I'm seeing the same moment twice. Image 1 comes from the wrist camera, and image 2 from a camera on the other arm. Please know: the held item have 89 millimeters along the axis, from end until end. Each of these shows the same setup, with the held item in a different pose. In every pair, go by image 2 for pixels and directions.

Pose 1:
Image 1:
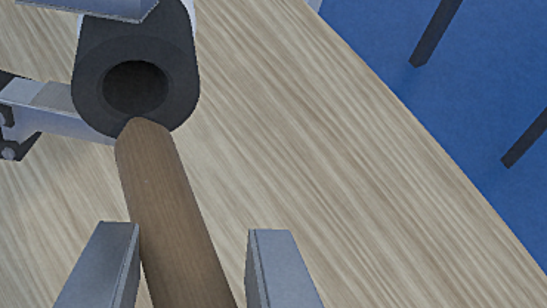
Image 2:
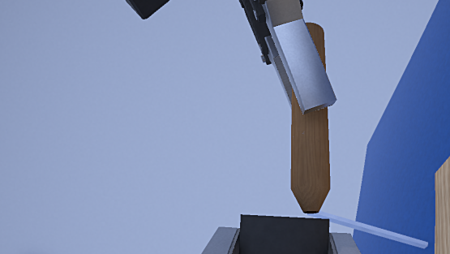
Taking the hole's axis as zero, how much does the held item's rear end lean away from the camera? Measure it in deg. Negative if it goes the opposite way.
10

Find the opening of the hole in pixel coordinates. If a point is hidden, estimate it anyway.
(285,216)

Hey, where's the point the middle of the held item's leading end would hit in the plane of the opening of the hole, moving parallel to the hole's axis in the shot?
(310,217)

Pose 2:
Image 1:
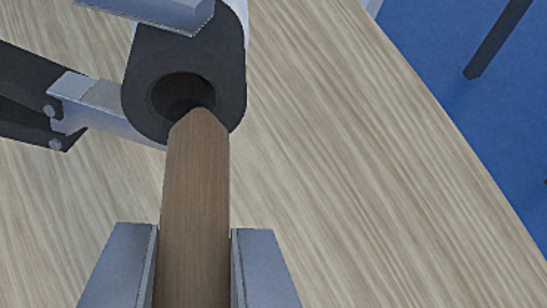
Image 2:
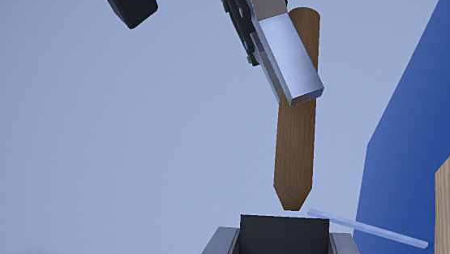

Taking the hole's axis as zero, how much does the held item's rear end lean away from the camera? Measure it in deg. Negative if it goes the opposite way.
0

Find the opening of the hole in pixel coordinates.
(285,216)

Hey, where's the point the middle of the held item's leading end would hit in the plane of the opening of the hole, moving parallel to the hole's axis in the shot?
(291,216)
